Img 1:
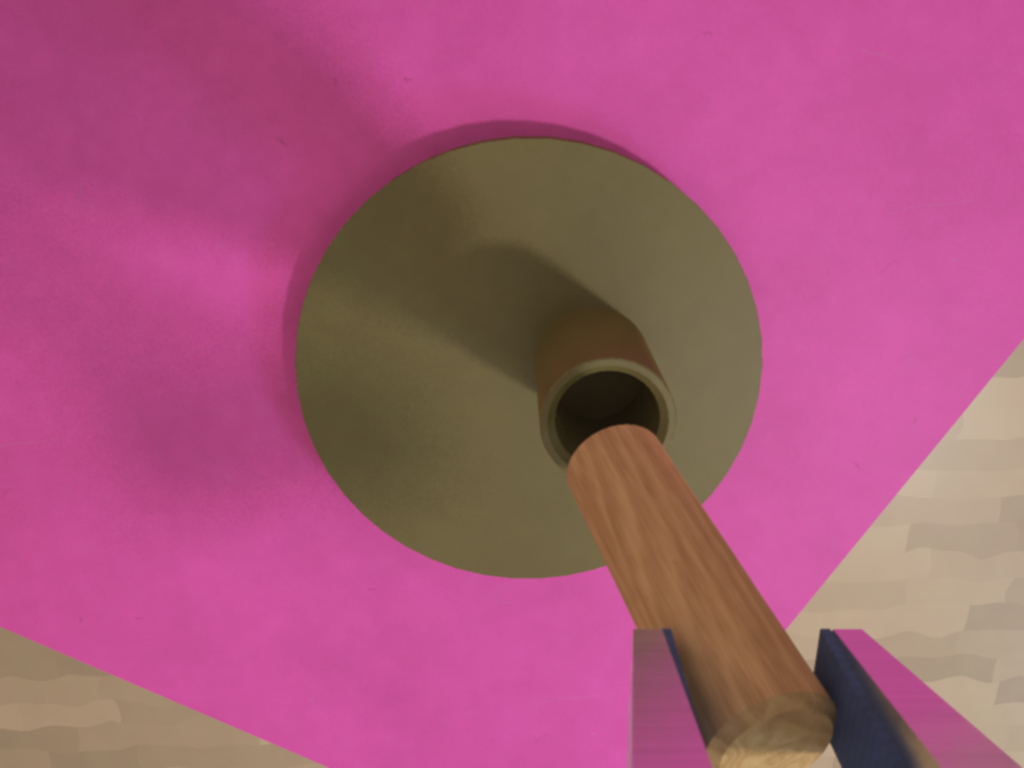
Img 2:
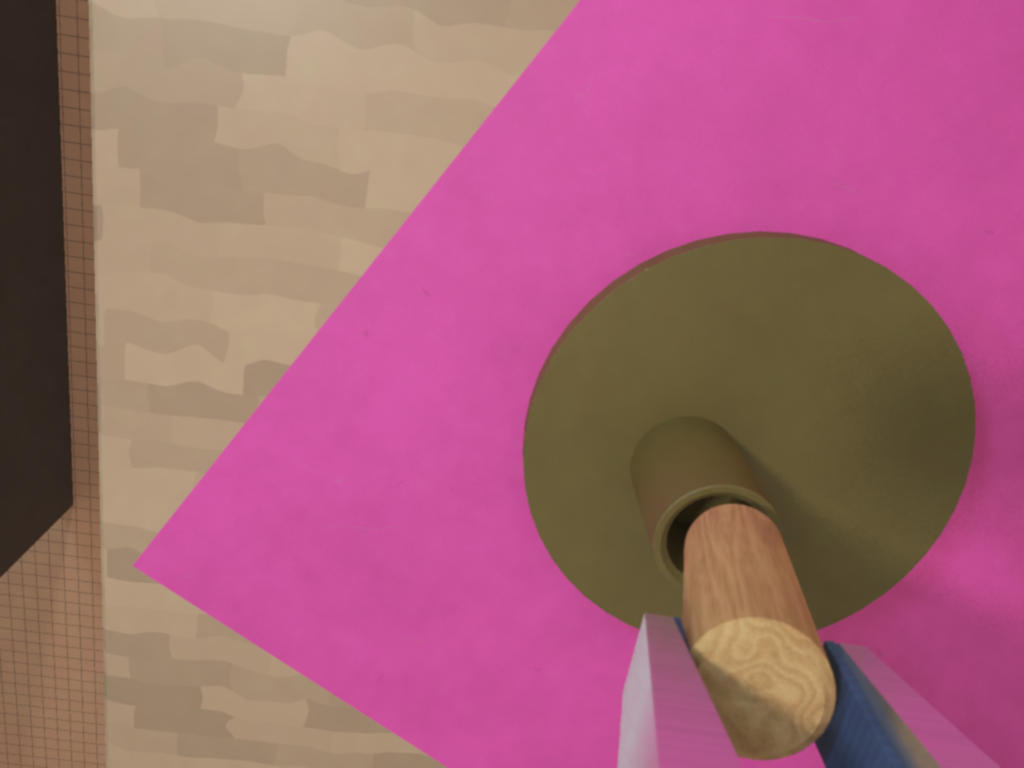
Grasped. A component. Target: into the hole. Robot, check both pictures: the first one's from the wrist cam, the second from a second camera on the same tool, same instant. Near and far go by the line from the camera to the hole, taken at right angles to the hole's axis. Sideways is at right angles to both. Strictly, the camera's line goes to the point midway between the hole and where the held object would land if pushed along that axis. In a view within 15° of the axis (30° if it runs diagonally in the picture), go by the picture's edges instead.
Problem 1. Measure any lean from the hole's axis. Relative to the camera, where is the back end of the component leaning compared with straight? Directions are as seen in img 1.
Away from the camera

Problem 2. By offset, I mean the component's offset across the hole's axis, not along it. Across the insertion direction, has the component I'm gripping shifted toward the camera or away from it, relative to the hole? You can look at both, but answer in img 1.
It has shifted away from the camera.

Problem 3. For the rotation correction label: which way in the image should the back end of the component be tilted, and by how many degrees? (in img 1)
Left, 10.3°

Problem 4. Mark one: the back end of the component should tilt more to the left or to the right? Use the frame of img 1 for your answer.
left

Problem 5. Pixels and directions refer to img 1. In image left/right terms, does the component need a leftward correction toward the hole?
No

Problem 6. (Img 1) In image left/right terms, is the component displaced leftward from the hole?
Yes

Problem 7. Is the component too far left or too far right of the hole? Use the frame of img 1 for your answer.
left
